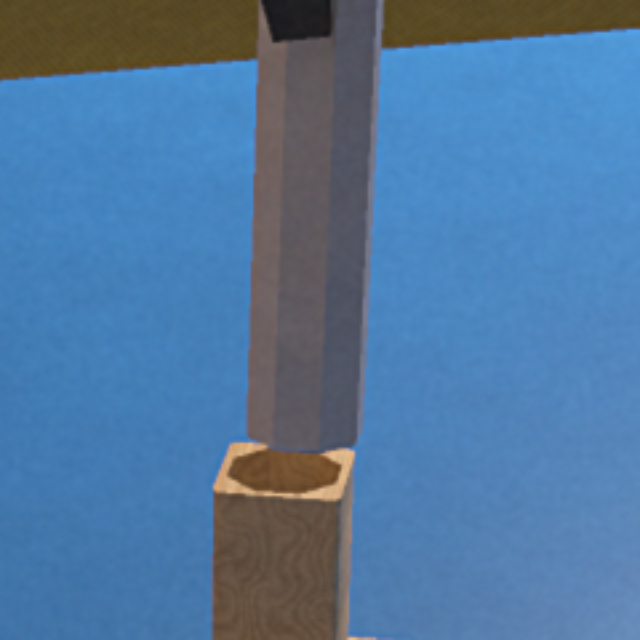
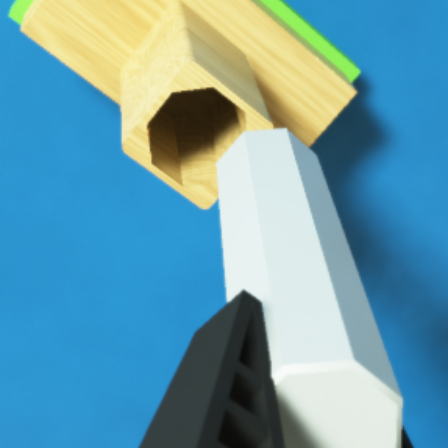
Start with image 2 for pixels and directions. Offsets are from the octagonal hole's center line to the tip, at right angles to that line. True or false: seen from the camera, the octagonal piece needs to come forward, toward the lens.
True
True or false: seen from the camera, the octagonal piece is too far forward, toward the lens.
False
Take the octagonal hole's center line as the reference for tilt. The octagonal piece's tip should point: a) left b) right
a
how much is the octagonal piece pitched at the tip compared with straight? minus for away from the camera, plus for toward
-4°
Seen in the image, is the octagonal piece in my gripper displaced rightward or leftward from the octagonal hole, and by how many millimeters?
Rightward, 12.4 mm
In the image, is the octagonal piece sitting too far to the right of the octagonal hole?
Yes
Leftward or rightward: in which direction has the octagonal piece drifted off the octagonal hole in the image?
Rightward
